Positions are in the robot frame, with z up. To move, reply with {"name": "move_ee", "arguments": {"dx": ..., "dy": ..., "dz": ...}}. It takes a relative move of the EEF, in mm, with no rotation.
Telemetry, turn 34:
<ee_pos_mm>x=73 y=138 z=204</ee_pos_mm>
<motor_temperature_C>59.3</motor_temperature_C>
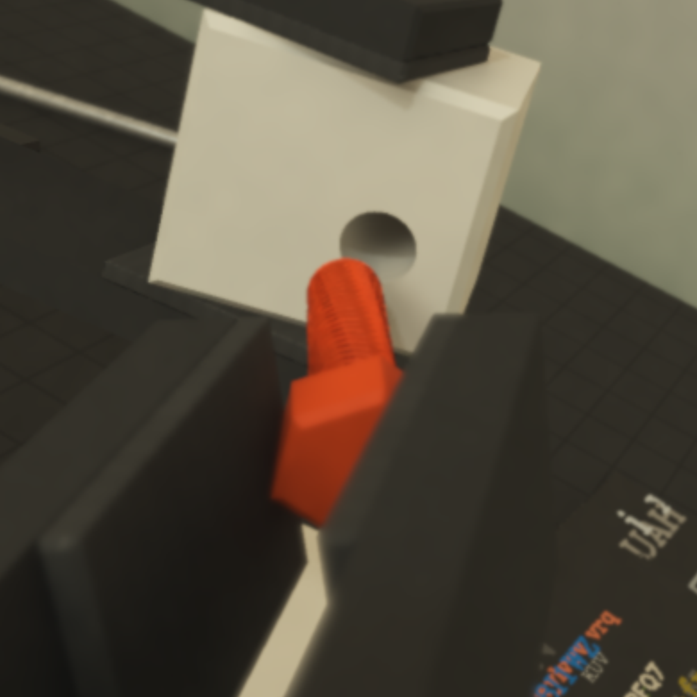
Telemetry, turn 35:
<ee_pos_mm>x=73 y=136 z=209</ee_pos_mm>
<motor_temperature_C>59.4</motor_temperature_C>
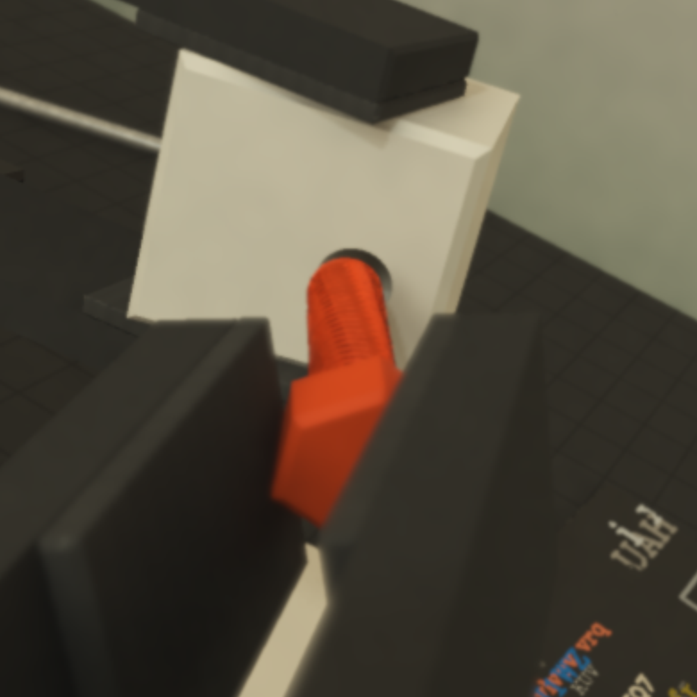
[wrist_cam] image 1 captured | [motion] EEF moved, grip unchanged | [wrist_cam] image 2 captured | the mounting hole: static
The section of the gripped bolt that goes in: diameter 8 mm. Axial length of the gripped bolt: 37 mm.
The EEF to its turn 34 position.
{"name": "move_ee", "arguments": {"dx": 0, "dy": 2, "dz": -5}}

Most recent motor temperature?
59.4 C
